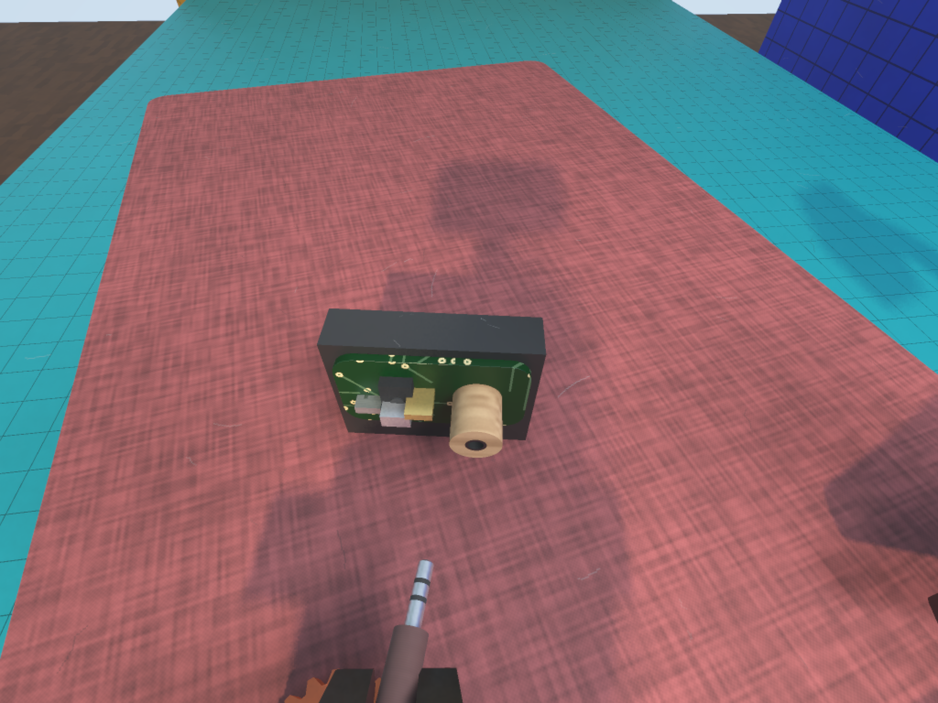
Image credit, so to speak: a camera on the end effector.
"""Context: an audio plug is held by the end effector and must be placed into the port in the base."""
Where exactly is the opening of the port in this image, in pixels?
(475, 445)
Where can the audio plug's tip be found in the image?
(426, 561)
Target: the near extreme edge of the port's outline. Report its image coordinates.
(476, 441)
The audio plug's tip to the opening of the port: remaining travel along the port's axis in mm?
29.8 mm
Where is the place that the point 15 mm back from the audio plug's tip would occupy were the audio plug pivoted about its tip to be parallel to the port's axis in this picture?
(419, 640)
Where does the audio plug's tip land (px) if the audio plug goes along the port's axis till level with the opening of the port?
(437, 442)
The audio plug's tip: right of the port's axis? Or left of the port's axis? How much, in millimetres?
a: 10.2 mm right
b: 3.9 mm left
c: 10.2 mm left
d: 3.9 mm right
c
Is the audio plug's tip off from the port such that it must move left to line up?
No
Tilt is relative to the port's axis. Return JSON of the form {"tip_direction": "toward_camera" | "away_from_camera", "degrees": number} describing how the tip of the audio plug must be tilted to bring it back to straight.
{"tip_direction": "toward_camera", "degrees": 8.1}
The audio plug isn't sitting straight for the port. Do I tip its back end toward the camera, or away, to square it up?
Away
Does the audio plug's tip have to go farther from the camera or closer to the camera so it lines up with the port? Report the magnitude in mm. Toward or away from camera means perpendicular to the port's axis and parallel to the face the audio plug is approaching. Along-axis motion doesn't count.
0.3 mm farther
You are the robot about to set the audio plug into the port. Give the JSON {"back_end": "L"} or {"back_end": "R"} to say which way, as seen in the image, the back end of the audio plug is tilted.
{"back_end": "L"}
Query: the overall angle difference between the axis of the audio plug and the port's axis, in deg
10.6
